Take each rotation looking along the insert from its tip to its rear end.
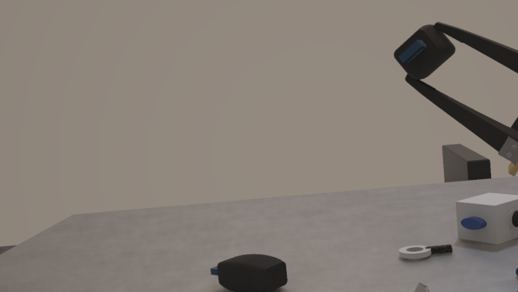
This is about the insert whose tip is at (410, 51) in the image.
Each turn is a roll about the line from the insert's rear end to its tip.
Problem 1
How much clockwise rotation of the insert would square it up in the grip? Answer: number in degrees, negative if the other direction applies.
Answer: -19
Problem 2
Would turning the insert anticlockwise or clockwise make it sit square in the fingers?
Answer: Anticlockwise
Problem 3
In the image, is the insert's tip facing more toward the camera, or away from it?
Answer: Toward
